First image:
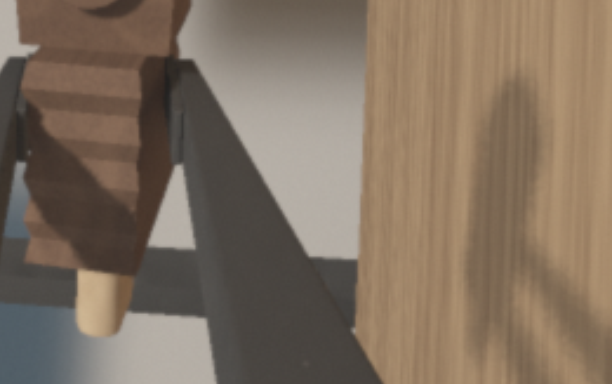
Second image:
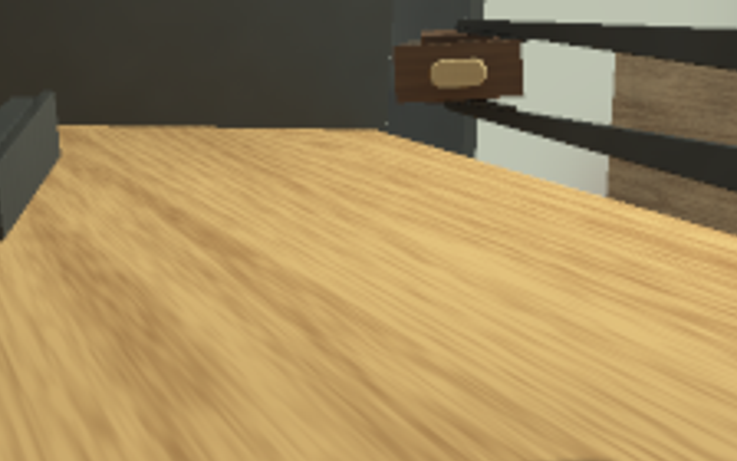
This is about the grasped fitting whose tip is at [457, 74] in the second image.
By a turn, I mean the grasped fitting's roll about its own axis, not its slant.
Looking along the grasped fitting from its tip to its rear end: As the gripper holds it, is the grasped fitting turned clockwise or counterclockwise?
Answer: Counterclockwise

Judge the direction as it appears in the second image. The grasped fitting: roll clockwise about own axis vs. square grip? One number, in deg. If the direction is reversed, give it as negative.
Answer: -12

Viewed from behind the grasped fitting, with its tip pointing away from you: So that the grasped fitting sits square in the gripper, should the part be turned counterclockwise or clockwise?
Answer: Counterclockwise
